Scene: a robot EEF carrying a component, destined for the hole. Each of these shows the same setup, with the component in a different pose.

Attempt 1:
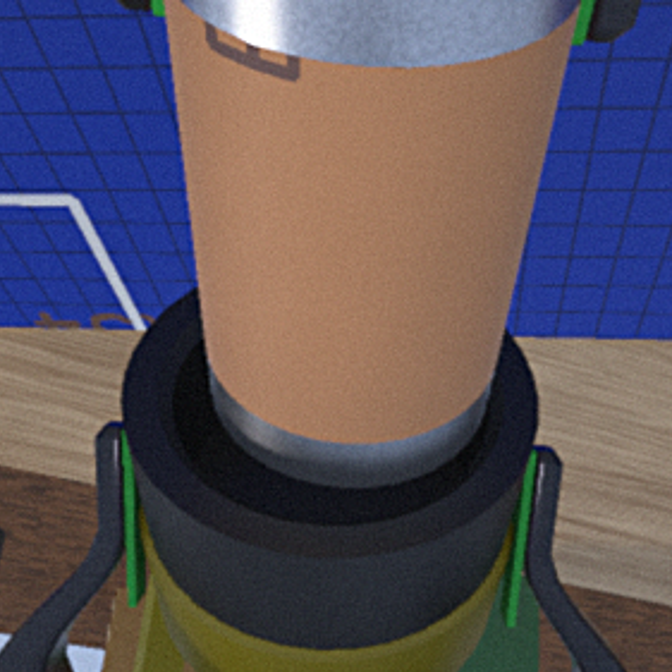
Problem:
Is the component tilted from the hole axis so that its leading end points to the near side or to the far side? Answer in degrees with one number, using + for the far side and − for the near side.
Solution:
0
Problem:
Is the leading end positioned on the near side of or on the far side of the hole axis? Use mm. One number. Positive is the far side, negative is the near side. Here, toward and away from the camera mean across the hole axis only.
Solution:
-1.2
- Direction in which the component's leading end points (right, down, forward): [-0.05, 0.56, 0.83]

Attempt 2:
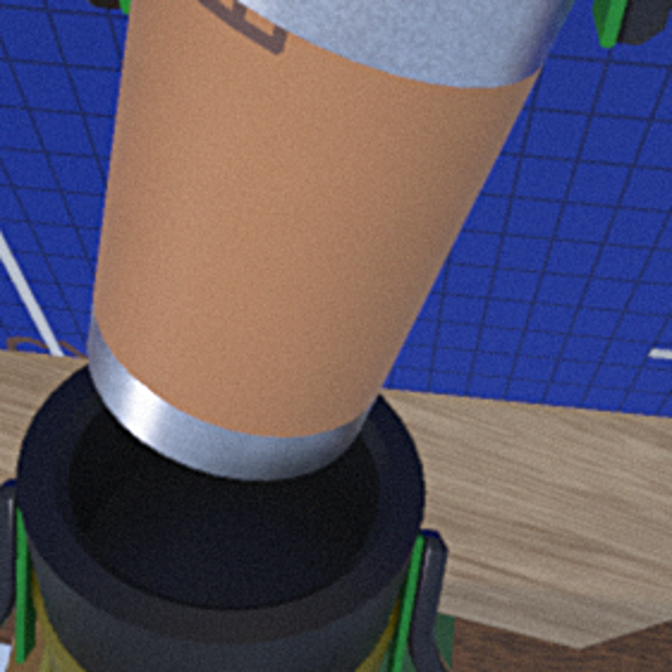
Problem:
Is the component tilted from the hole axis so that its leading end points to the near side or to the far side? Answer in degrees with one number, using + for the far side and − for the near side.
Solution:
0
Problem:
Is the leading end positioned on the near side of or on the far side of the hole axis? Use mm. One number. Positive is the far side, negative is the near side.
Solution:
5.6
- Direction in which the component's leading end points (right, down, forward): [-0.33, 0.54, 0.78]

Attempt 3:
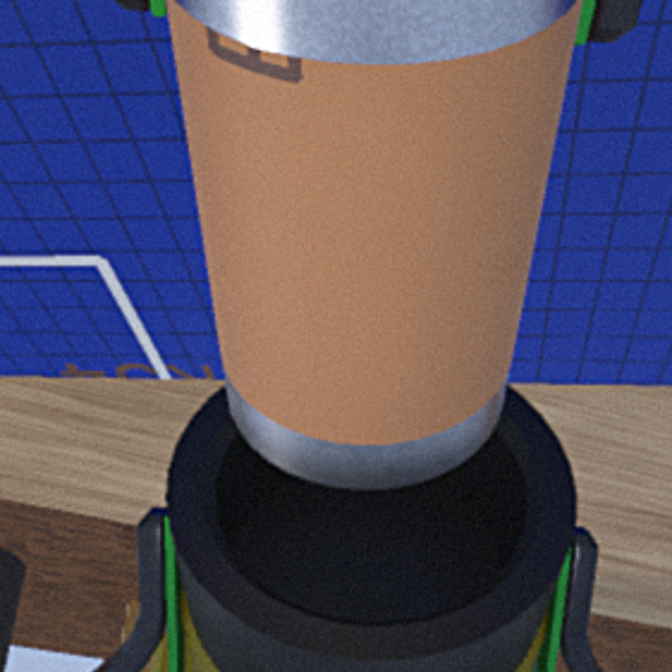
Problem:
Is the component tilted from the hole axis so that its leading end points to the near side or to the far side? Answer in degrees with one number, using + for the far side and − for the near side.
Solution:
0
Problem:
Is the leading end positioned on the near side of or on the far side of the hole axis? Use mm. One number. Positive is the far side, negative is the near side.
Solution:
8.8
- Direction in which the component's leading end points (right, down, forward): [-0.01, 0.56, 0.83]

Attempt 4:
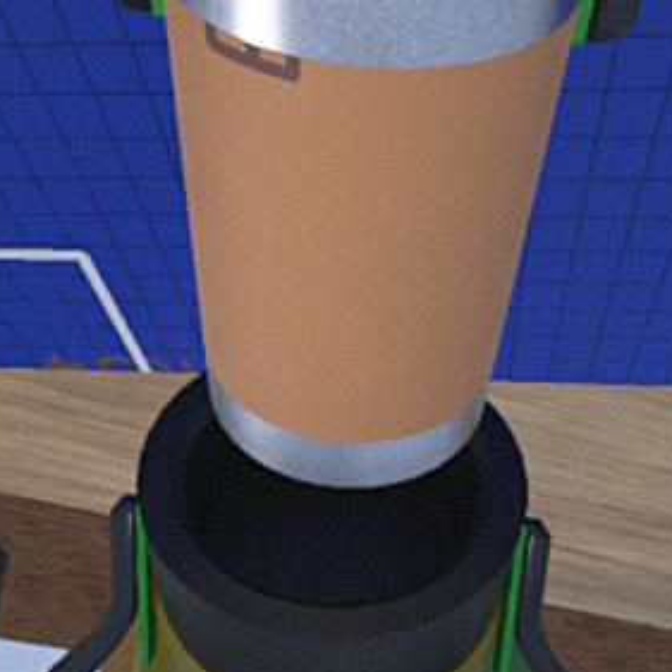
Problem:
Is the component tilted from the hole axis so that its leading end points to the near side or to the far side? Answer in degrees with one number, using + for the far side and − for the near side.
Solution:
0
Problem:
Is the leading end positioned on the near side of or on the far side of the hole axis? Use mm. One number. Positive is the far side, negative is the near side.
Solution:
3.7
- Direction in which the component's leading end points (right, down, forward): [-0.05, 0.55, 0.83]

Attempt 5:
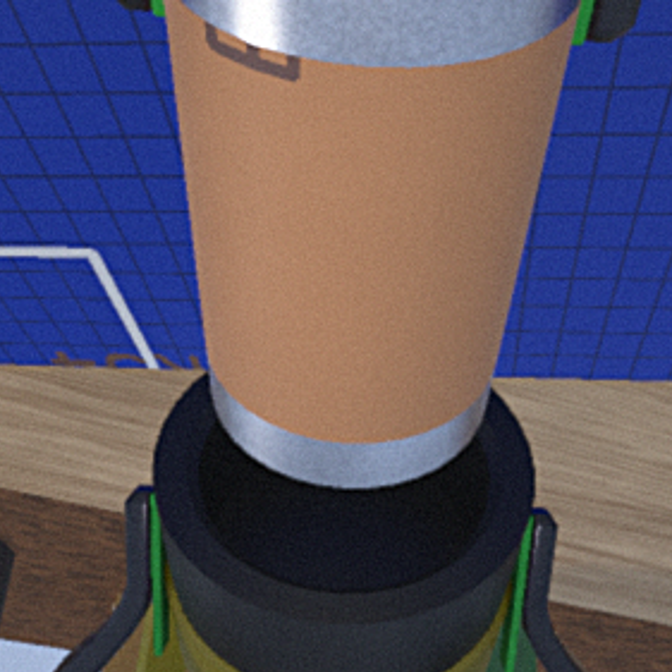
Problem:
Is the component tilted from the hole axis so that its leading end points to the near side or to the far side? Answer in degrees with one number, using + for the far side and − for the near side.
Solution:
0
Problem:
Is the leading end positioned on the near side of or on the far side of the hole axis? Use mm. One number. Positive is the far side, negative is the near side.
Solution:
0.0
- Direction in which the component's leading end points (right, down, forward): [-0.05, 0.56, 0.83]

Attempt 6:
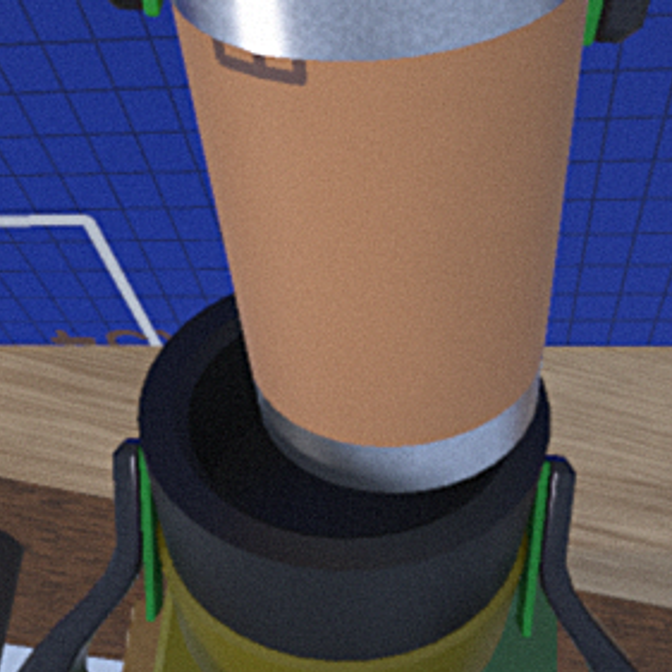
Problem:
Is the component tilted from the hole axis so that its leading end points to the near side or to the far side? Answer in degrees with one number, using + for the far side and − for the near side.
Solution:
-1
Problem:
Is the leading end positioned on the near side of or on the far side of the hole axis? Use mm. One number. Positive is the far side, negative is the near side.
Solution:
-1.6
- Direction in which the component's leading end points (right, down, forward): [0.07, 0.58, 0.81]

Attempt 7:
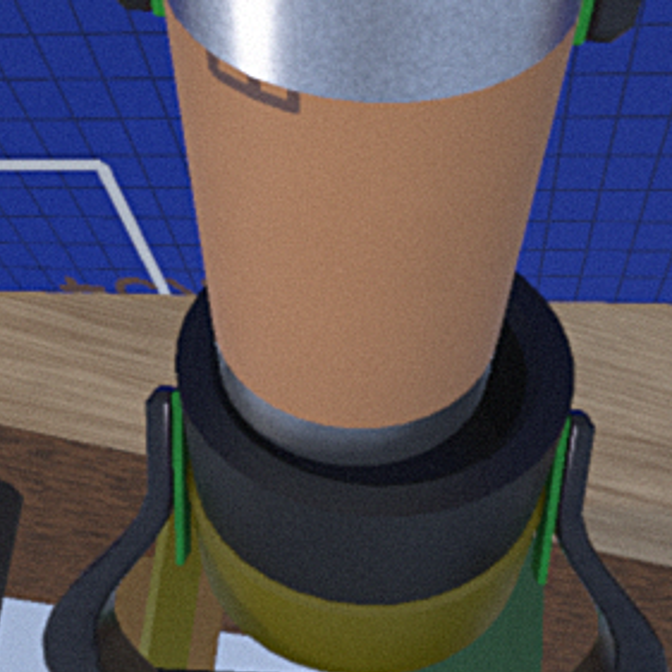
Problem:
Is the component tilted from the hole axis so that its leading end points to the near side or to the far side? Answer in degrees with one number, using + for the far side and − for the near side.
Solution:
4
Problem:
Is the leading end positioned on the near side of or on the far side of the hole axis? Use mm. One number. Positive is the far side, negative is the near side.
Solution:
-4.0
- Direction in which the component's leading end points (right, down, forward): [-0.04, 0.45, 0.89]

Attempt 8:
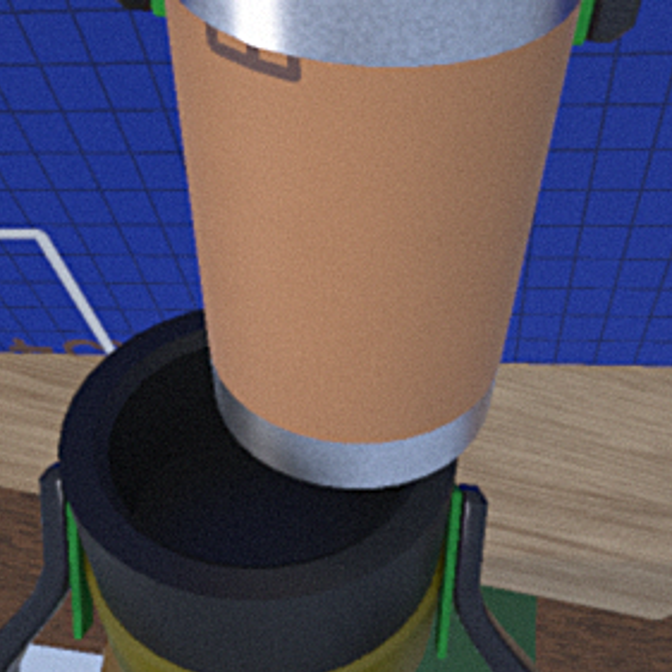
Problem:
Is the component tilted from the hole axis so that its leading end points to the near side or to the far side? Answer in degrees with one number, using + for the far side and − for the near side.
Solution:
0
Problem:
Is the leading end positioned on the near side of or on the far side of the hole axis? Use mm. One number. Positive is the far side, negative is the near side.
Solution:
-0.6
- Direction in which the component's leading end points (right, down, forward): [-0.04, 0.56, 0.83]
